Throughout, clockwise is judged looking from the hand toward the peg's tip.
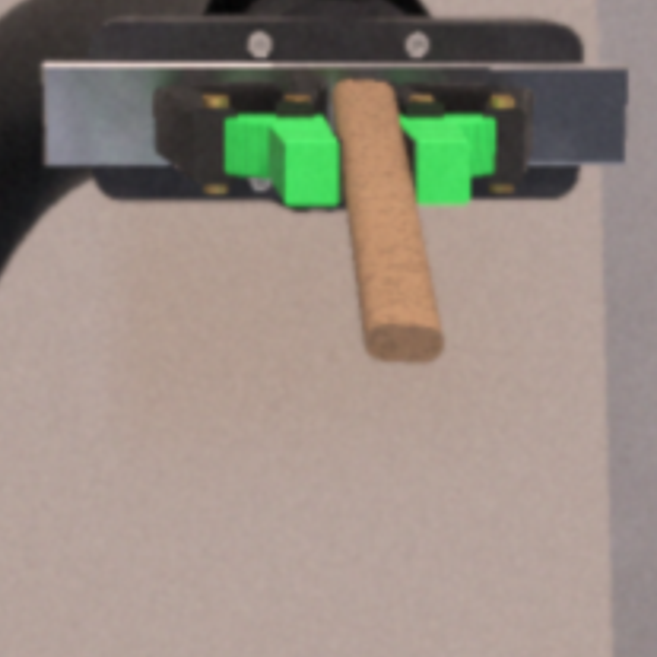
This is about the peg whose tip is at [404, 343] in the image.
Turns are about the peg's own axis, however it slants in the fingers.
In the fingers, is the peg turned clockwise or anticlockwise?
anticlockwise
